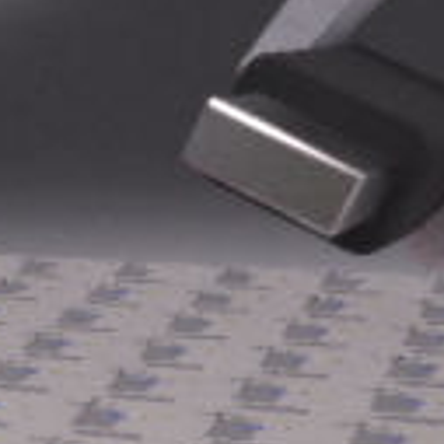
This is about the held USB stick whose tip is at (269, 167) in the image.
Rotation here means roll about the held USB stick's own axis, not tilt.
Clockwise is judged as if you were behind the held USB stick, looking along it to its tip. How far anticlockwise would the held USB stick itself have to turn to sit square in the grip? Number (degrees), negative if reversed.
14.1
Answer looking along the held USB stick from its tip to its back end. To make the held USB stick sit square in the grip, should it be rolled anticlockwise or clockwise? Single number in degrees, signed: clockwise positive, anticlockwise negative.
14.1
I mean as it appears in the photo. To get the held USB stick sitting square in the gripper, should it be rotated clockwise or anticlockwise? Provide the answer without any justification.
Clockwise
